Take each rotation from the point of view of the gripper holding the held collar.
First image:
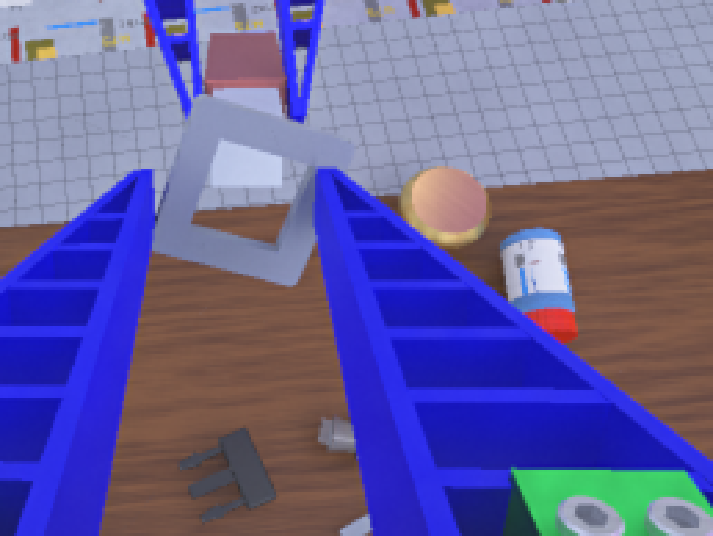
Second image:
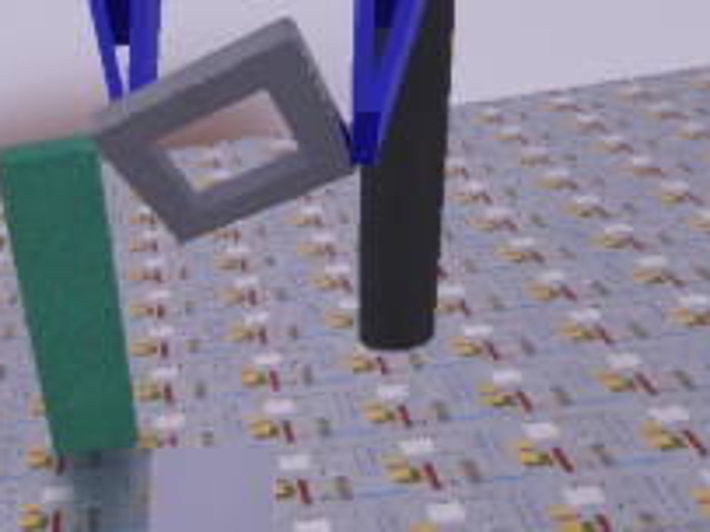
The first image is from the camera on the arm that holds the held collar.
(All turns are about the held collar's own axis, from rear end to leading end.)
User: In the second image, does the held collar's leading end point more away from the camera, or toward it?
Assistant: Toward
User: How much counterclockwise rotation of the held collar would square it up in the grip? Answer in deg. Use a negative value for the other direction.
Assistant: 20
